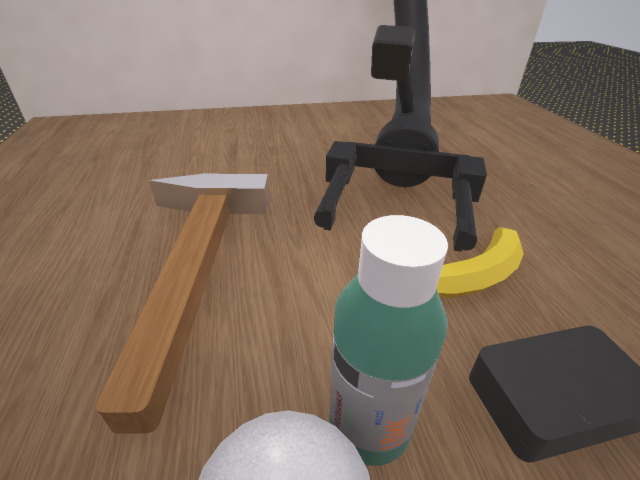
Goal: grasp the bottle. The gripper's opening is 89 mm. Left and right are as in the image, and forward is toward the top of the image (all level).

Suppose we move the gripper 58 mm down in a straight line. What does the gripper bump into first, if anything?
The table
